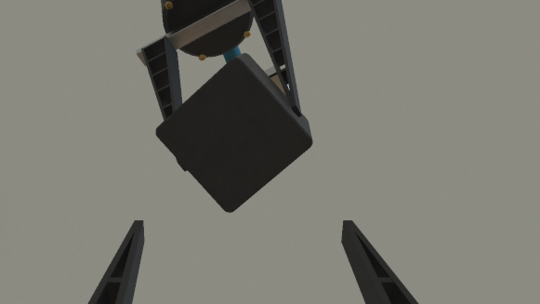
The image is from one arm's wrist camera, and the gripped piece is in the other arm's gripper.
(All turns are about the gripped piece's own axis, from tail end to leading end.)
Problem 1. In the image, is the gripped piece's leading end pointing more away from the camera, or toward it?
Toward
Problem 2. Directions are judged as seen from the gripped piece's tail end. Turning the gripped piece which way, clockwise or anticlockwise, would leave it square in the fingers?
Anticlockwise
